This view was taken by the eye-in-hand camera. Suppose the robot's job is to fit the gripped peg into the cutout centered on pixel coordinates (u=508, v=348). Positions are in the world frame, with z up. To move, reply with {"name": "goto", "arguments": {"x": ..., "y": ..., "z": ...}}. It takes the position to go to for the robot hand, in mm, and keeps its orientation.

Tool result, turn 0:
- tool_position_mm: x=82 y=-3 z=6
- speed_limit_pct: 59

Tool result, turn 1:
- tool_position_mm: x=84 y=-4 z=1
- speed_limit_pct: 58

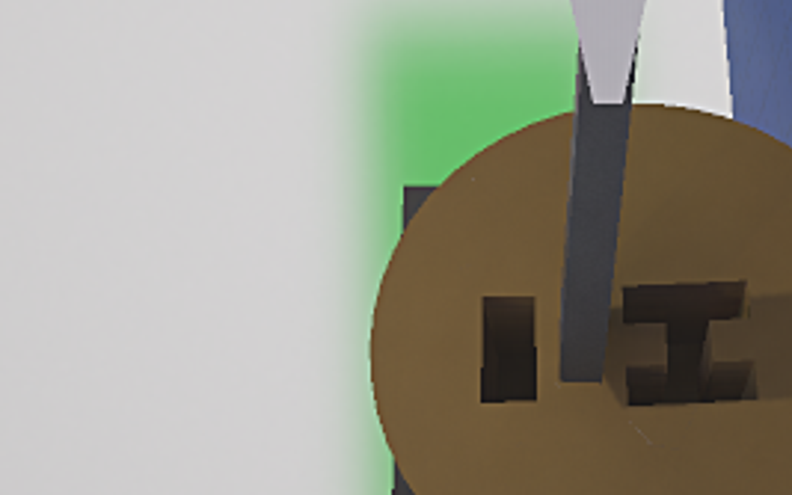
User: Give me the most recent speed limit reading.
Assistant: 58%
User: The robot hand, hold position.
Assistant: {"name": "goto", "arguments": {"x": 84, "y": -4, "z": 1}}
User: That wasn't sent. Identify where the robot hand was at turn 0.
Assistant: x=82 y=-3 z=6
